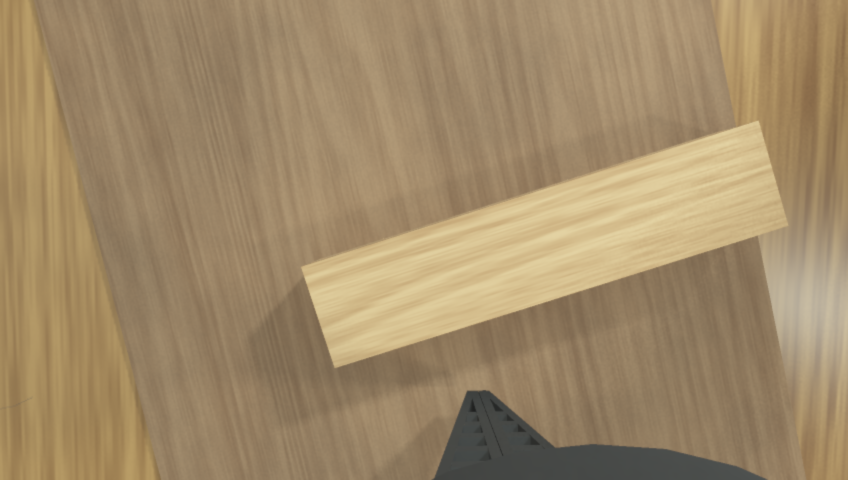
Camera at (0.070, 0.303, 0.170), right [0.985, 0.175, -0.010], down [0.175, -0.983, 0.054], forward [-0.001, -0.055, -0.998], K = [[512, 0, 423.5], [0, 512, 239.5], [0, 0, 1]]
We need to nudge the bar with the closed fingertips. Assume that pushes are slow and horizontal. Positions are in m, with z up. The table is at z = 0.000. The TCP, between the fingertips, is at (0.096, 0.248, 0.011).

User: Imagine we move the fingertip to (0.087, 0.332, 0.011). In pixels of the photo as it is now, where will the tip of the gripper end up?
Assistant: (499, 127)

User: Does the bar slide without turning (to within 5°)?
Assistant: No.

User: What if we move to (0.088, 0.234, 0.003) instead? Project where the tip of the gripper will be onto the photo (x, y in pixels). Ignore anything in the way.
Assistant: (444, 426)

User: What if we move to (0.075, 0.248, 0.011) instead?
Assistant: (412, 384)

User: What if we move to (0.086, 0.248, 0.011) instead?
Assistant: (447, 391)
